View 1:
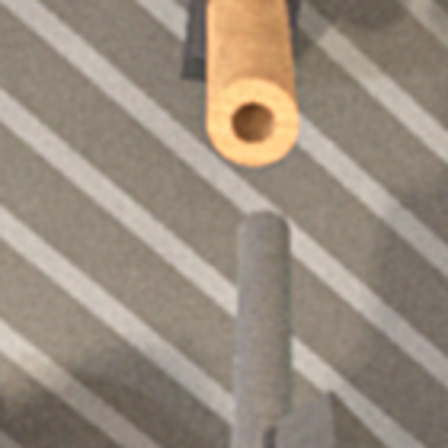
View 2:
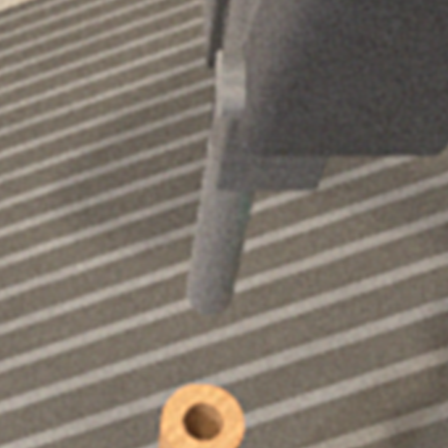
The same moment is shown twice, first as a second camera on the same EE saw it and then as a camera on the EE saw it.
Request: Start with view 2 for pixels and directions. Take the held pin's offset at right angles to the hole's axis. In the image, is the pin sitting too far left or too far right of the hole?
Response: Left
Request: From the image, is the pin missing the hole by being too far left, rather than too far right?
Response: Yes
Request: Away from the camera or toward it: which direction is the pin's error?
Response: Away from the camera.
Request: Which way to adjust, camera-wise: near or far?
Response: Near.
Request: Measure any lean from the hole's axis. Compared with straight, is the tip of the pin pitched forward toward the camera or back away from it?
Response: The tip is pitched back away from the camera.
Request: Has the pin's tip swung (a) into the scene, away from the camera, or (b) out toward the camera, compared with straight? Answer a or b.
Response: a
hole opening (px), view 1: (253, 123)
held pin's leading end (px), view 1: (264, 232)
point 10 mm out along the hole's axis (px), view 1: (255, 156)
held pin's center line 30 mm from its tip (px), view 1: (263, 383)
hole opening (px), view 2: (202, 421)
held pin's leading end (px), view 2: (209, 293)
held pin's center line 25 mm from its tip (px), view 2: (228, 194)
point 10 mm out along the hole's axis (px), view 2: (208, 392)
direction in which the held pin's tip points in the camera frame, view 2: [-0.01, 0.60, 0.80]
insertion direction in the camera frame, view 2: [0.00, 0.64, 0.77]
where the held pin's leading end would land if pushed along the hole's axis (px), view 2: (191, 409)
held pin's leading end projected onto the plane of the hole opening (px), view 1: (257, 105)
